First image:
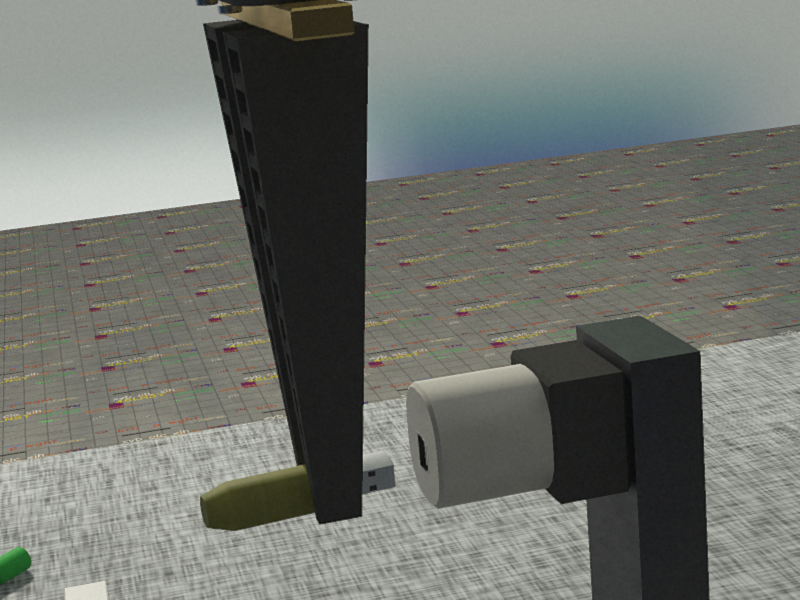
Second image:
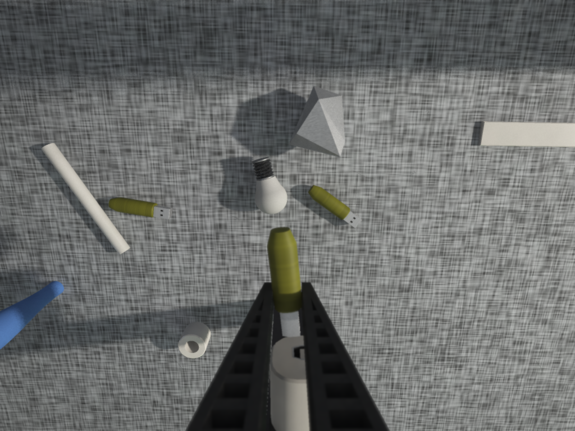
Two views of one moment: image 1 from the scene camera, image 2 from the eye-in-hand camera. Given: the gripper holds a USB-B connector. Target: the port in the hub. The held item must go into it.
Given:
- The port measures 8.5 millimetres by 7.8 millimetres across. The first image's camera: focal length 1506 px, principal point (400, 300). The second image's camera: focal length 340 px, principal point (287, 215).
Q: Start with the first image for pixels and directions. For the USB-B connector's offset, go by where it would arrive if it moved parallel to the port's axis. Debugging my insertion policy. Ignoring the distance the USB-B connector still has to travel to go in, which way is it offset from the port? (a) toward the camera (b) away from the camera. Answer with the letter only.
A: a
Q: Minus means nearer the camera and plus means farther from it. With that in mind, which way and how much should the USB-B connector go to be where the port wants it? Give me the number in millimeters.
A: +4.3 mm
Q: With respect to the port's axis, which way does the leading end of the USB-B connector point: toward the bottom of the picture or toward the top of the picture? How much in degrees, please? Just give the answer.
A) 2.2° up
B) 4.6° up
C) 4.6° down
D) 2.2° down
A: A
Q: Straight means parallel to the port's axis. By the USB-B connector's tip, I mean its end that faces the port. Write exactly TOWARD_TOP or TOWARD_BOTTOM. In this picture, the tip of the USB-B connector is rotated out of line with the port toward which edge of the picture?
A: TOWARD_TOP
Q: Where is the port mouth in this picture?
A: (423, 454)
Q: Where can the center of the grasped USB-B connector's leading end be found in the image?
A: (389, 470)
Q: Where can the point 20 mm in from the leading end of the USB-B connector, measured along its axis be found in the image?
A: (309, 488)
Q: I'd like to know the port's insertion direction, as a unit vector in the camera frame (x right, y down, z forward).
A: [0.96, -0.15, 0.23]
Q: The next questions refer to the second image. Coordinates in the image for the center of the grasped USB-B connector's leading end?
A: (291, 331)
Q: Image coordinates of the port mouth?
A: (302, 352)
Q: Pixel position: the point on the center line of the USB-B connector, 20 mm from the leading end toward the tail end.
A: (286, 288)
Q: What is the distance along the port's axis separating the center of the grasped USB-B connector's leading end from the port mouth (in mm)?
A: 9.7 mm
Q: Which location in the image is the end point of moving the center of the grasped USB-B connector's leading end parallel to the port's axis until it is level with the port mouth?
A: (291, 351)
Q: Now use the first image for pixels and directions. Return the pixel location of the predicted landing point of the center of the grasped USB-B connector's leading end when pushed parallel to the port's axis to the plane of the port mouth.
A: (429, 463)
